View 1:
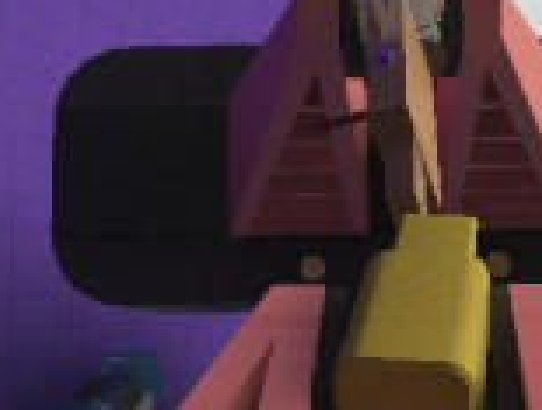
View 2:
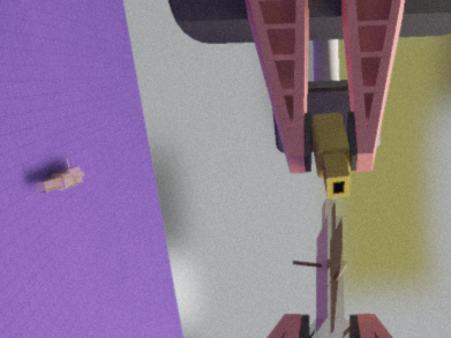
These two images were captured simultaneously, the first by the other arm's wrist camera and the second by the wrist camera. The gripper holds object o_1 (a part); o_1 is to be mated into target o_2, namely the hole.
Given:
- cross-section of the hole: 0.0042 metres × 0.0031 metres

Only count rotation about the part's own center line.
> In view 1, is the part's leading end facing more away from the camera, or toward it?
Toward
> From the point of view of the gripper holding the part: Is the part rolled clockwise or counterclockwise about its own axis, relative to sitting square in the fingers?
Clockwise
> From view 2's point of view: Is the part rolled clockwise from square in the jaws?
Yes
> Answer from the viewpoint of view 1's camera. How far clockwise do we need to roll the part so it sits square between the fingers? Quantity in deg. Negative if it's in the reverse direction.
15
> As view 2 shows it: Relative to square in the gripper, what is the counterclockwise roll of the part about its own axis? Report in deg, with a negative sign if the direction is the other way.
-15
